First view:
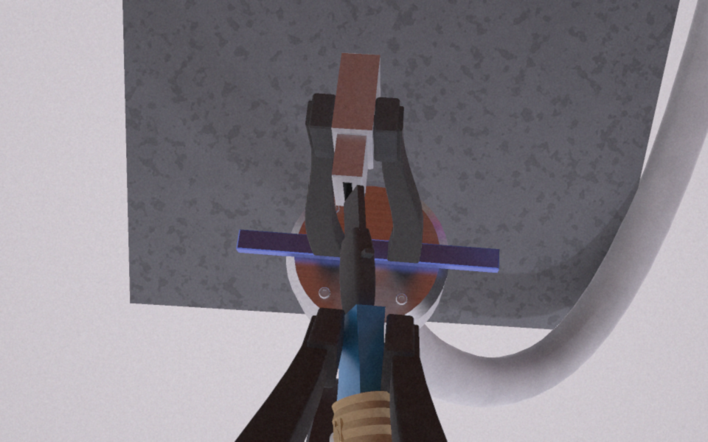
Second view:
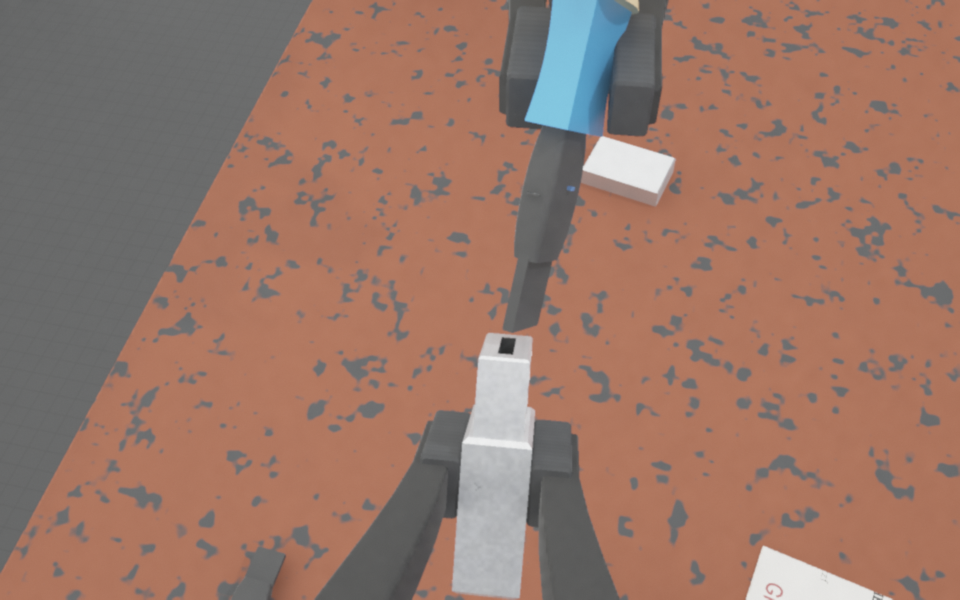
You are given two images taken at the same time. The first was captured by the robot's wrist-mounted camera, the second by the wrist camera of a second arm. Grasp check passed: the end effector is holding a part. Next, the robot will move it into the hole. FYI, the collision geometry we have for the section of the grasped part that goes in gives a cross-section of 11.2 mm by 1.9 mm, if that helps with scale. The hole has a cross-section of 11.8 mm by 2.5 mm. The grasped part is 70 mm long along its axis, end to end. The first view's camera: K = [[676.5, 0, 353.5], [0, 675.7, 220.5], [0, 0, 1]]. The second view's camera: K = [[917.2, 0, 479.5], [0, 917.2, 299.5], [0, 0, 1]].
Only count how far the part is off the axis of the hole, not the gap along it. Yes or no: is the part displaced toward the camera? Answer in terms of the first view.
Yes
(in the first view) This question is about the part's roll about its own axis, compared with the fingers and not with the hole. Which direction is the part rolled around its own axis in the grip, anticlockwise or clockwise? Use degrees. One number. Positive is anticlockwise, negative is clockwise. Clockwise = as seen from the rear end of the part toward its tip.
-20
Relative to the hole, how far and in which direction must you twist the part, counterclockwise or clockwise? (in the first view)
Twist it 21° counterclockwise.
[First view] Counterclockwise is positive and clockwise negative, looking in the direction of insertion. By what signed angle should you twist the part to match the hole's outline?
+21°
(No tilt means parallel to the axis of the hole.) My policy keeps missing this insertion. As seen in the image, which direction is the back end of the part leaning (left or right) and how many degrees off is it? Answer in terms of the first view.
Right, 8 degrees
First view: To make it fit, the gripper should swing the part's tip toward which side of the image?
Right
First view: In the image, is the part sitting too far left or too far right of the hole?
Right
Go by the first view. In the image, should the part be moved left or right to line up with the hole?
Left
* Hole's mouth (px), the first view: [348, 192]
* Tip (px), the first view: [353, 194]
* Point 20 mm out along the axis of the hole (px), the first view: [340, 260]
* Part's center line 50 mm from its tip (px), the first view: [361, 382]
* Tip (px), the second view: [520, 327]
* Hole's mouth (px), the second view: [507, 345]
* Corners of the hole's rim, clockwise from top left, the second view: [501, 337], [516, 338], [513, 354], [497, 353]
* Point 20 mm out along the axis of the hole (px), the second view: [516, 225]
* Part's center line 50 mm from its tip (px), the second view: [588, 27]
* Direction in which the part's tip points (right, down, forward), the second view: [-0.21, 0.96, 0.20]
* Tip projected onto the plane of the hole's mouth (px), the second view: [519, 341]
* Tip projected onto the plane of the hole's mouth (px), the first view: [354, 186]
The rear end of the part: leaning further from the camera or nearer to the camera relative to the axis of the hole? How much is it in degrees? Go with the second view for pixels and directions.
0 degrees
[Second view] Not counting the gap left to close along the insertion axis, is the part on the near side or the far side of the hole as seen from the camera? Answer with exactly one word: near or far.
far
